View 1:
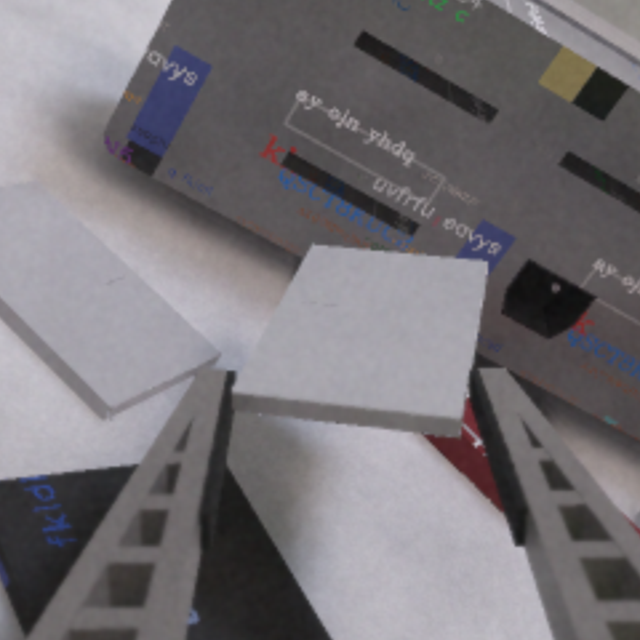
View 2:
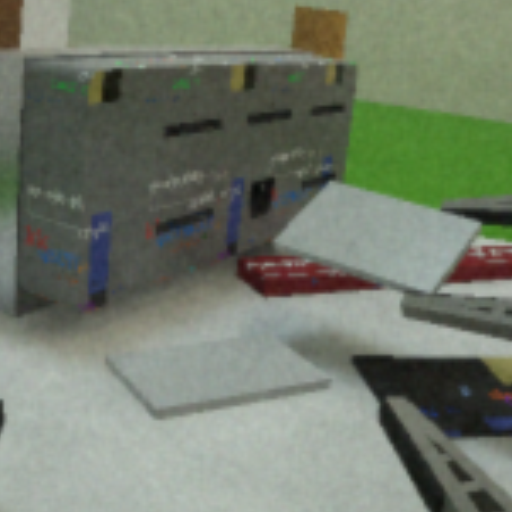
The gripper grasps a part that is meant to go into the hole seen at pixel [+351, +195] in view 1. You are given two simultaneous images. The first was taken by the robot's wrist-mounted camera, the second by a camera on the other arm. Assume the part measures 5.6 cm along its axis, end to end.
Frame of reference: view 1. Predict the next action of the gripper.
Tilt the part's back end 7.0 deg right and 3.7 deg farther from the camera, pivoting on its leading end. Roll it 29.3 deg clockwise, as seen from its back end. Move the part 11 mm left and 6 mm farther from the camera. Then slide it straight in.
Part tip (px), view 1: (399, 260)
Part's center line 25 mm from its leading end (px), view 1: (378, 318)
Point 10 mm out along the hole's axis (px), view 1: (347, 214)
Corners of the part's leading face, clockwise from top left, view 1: (312, 244), (488, 260), (487, 277), (312, 260)
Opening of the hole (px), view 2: (185, 220)
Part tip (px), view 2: (303, 213)
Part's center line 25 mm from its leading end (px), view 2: (368, 233)
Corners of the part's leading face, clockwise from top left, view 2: (330, 180), (331, 188), (274, 249), (272, 241)
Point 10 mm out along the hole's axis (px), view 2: (209, 227)
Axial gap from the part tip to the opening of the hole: 40 mm
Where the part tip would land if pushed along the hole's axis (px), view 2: (200, 188)
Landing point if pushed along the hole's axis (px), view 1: (404, 175)
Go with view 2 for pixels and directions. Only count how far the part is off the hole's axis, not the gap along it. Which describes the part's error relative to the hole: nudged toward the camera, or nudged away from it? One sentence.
It's nudged away from the camera.
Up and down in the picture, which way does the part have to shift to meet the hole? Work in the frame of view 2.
Down
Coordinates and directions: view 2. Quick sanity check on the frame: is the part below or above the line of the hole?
Above
